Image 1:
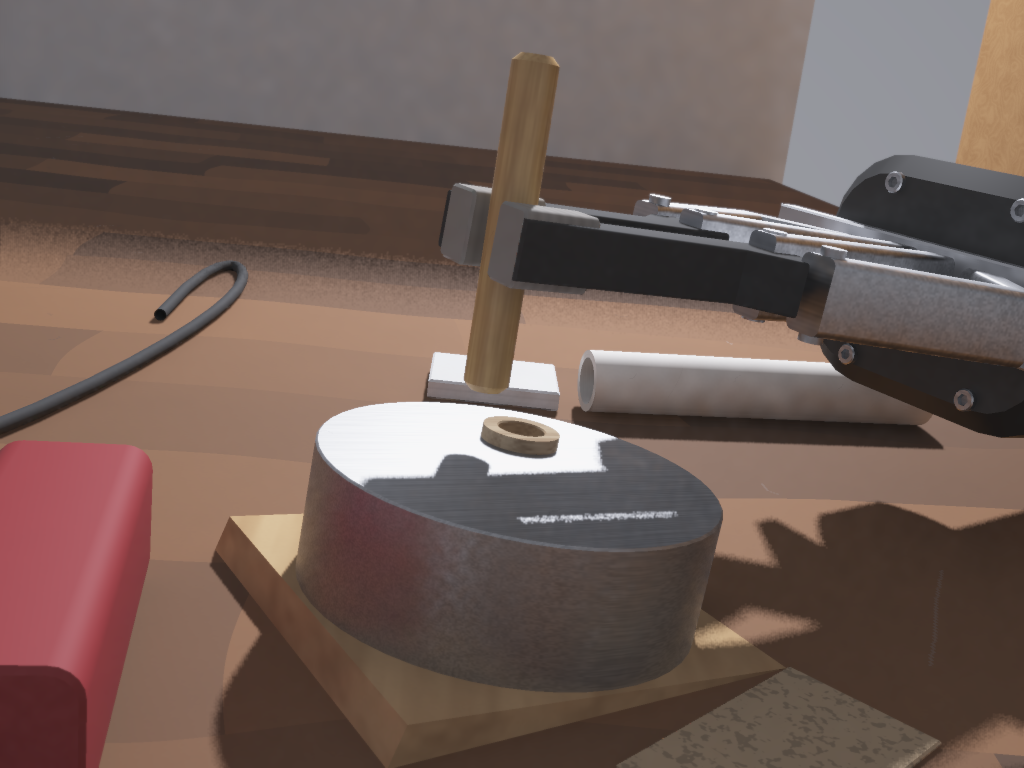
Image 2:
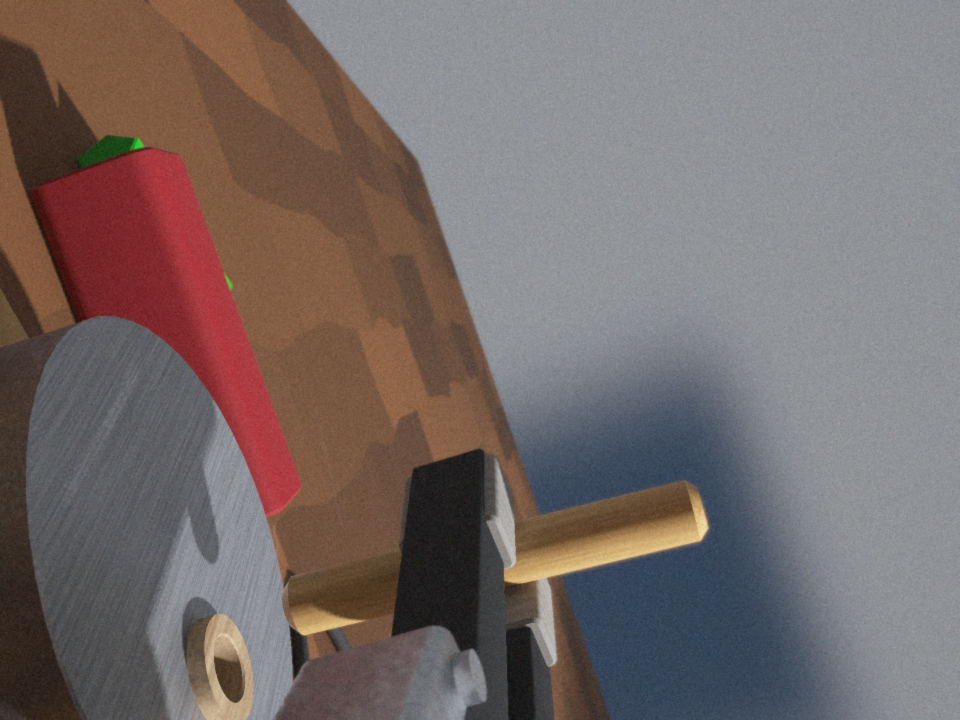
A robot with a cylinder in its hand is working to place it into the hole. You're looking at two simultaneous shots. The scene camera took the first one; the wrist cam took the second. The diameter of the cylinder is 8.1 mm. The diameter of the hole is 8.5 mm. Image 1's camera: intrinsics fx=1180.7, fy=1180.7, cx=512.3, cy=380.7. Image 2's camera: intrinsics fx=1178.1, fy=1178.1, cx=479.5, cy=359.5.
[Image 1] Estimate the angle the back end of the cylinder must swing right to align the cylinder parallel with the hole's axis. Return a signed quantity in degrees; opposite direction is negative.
2.0
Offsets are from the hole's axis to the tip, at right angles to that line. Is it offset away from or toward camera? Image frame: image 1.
Toward
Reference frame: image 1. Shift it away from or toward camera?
Away
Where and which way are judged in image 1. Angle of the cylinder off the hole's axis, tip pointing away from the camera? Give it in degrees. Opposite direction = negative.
-1.8
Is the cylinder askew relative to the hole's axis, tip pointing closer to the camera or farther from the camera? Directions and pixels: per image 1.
Closer
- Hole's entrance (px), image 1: (521, 428)
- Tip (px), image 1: (485, 390)
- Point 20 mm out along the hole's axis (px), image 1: (543, 321)
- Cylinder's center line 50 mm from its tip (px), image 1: (530, 99)
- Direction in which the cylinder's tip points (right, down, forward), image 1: [-0.15, 0.97, 0.20]
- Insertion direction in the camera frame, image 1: [-0.19, 0.95, 0.23]
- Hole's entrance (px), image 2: (229, 667)
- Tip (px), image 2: (289, 607)
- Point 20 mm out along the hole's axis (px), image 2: (373, 628)
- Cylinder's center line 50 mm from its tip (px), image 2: (647, 521)
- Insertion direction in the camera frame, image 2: [-0.95, 0.29, 0.14]
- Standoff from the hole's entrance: 7 mm
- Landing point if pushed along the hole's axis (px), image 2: (242, 620)
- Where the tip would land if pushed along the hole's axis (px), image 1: (477, 428)
